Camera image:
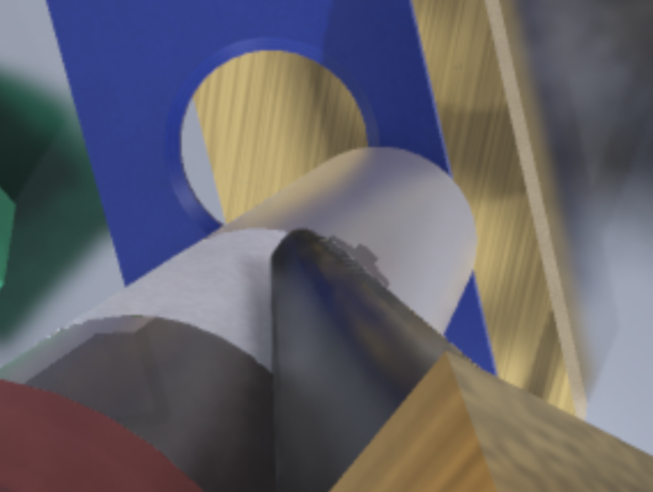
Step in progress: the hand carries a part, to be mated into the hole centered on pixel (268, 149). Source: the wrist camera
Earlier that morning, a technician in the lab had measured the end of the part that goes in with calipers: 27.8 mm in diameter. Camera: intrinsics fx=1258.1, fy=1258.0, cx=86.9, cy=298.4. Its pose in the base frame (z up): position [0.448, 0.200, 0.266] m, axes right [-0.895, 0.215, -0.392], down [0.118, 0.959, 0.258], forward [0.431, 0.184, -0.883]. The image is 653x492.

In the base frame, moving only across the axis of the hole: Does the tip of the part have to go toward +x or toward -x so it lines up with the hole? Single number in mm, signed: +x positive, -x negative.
+13.9
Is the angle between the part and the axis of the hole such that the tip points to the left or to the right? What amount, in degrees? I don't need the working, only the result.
Left, 1°
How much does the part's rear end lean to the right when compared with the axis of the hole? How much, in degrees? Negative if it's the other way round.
+1
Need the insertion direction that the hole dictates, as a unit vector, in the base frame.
[0.00, 0.00, -1.00]
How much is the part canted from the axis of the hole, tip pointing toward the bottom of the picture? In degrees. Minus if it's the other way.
+2
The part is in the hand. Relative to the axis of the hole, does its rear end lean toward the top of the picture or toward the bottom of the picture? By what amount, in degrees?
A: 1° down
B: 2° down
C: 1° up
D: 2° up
D
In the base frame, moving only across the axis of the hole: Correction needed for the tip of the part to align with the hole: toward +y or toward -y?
-y
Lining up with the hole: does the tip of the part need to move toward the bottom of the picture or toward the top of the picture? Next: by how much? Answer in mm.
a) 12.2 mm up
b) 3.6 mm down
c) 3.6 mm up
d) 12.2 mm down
a
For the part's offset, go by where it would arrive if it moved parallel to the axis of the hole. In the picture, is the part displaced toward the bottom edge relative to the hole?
Yes
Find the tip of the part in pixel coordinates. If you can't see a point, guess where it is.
(378, 240)
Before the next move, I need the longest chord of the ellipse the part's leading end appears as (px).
174 px
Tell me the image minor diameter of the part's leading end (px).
167 px
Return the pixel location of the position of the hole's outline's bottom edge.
(264, 243)
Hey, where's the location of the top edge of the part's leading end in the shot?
(384, 155)
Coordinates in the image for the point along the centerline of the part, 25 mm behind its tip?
(346, 276)
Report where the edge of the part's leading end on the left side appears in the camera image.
(294, 233)
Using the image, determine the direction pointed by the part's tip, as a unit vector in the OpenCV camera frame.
[0.37, -0.22, 0.90]
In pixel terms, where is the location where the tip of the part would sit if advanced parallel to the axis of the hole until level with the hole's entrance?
(379, 239)
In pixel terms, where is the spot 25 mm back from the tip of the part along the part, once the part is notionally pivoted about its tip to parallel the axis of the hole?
(341, 283)
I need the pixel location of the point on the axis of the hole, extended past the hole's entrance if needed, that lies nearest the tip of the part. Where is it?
(267, 150)
